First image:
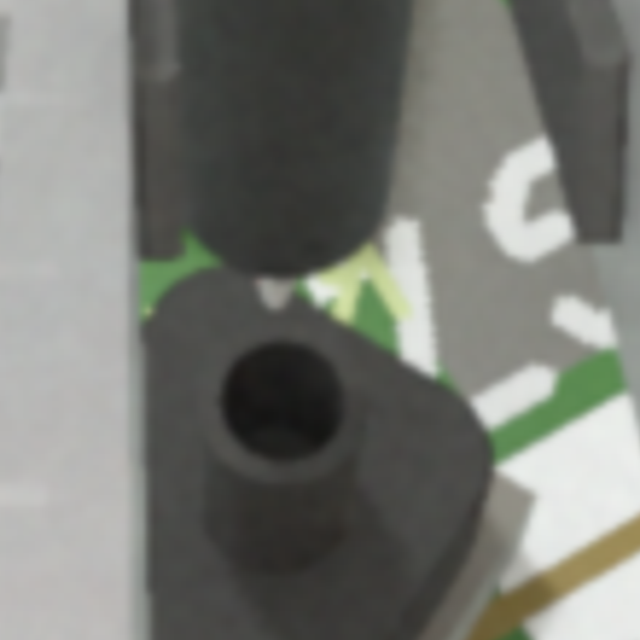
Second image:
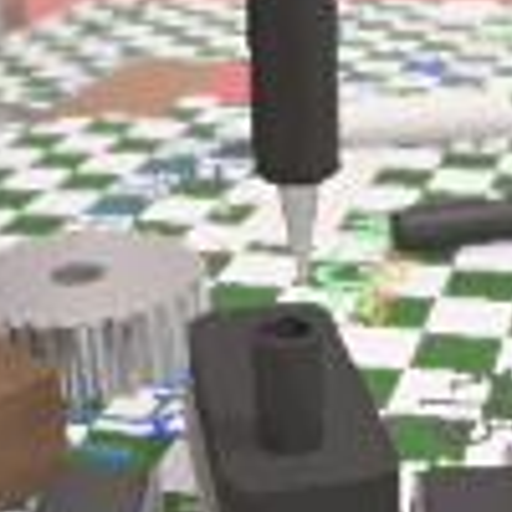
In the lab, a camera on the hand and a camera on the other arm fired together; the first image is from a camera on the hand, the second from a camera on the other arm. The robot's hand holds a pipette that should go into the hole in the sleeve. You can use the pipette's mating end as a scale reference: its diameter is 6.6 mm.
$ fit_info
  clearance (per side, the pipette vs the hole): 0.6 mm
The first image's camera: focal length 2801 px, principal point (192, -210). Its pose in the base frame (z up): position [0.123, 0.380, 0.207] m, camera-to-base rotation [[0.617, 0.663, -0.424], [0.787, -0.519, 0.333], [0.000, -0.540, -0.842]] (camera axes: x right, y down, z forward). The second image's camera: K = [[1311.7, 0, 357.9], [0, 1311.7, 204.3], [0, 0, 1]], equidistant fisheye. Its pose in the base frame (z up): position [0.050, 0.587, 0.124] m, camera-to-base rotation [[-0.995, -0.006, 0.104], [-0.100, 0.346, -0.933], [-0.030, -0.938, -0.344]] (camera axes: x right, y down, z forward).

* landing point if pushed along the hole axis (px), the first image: (272, 348)
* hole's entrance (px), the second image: (285, 329)
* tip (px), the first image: (275, 297)
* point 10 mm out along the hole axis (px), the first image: (287, 339)
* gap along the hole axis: 8.1 mm
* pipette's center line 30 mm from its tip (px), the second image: (293, 69)

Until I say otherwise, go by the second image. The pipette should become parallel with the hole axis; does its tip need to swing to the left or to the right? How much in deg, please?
0 degrees
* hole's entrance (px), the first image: (282, 400)
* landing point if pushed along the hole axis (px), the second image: (305, 334)

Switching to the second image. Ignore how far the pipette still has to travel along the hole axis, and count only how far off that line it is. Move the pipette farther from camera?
Yes
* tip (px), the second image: (302, 281)

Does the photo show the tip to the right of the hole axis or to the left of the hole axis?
right

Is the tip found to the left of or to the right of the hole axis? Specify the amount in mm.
right, 2.7 mm
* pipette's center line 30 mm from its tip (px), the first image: (287, 64)
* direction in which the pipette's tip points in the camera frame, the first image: [0.01, 0.54, 0.84]
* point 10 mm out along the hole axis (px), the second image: (282, 264)
